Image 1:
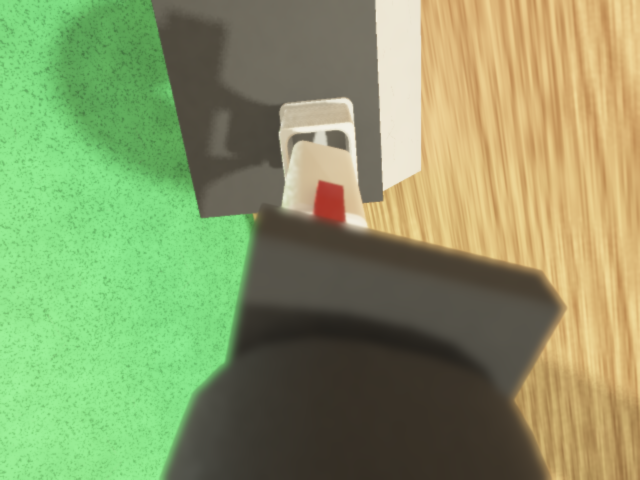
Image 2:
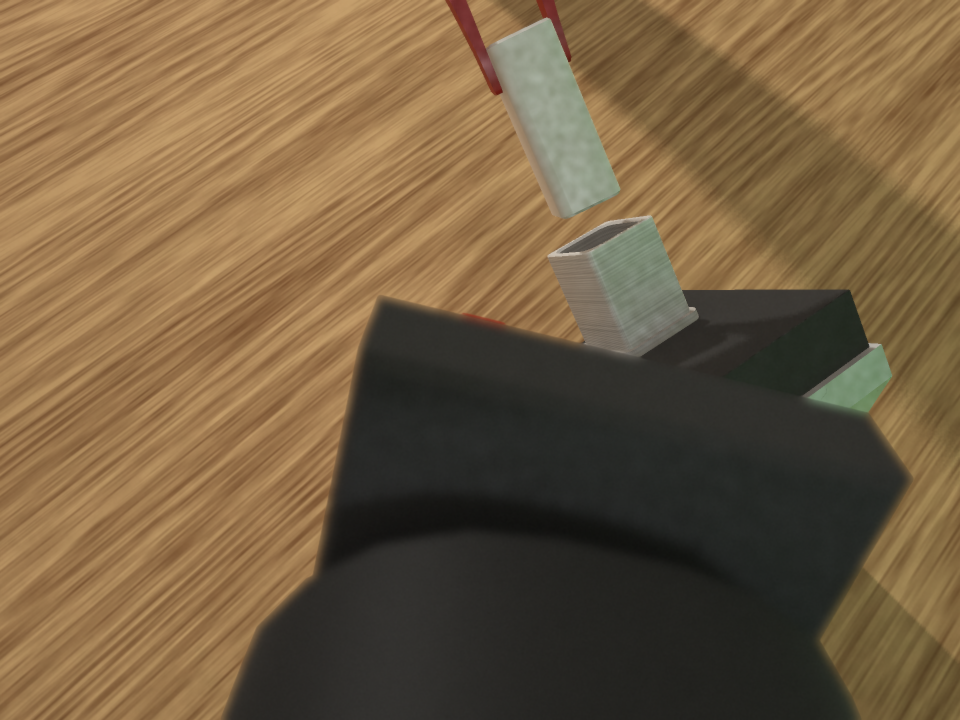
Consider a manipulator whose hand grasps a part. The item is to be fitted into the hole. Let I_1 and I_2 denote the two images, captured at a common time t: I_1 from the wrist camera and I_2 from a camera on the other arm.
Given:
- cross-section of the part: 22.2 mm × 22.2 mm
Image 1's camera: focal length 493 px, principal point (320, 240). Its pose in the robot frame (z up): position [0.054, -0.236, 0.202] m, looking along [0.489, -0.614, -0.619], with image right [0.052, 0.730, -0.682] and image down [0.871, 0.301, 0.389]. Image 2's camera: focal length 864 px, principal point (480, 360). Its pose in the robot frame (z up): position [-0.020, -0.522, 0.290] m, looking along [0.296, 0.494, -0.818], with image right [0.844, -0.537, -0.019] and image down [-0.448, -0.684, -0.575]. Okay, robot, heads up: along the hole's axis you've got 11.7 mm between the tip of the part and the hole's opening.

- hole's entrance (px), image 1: (319, 162)
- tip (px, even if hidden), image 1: (317, 172)
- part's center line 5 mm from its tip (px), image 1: (318, 177)
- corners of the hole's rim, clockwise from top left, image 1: (285, 135), (348, 129), (352, 188), (293, 193)
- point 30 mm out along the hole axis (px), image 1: (320, 189)
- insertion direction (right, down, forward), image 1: [-0.01, -0.45, 0.89]
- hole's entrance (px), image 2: (597, 236)
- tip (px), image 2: (586, 204)
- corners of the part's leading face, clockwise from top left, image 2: (553, 215), (605, 190), (621, 193), (566, 219)
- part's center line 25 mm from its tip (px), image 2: (557, 136)
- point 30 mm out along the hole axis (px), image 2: (563, 155)
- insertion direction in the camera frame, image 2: [0.42, 0.87, 0.26]
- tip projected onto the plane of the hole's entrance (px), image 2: (599, 235)
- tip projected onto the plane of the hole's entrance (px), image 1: (317, 163)
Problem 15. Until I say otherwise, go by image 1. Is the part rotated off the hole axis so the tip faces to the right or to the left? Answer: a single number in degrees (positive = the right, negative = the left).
0
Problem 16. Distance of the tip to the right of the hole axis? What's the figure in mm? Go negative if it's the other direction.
-0.9
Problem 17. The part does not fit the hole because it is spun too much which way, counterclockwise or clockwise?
clockwise
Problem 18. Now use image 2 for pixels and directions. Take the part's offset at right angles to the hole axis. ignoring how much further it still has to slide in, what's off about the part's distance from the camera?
it's too close
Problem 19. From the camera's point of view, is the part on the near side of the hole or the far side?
The near side.
